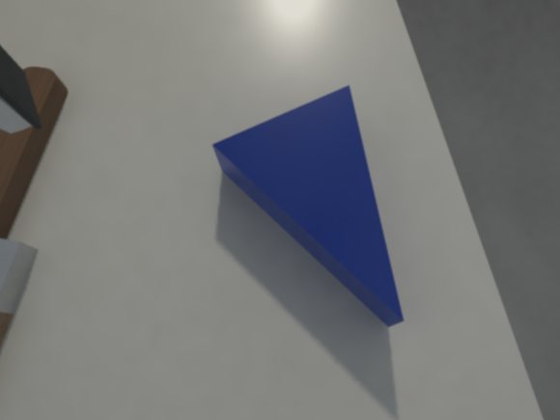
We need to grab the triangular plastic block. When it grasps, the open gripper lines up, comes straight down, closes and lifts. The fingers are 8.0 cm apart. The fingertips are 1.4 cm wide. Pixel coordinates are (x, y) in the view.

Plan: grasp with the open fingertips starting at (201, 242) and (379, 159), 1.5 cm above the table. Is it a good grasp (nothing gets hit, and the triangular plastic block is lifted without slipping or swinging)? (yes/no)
yes
